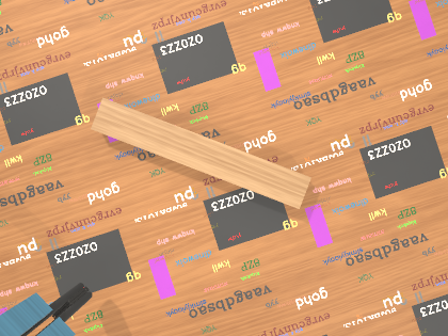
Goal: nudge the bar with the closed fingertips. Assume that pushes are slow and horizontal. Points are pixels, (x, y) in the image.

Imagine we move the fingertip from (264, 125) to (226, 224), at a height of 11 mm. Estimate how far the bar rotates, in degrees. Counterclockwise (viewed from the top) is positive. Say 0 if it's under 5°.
-38

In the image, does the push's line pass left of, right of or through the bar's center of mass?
Right of it

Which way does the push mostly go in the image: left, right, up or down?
down
